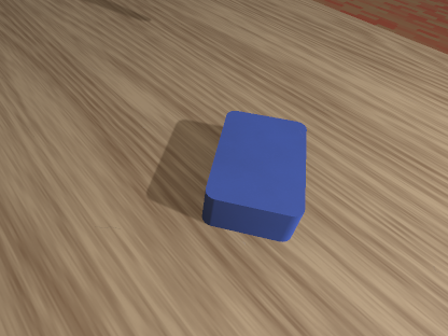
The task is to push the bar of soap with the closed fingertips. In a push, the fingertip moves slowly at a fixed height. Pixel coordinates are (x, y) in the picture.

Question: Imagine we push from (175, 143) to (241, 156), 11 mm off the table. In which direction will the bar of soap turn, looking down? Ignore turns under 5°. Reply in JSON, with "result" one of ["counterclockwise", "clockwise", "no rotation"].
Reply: {"result": "clockwise"}
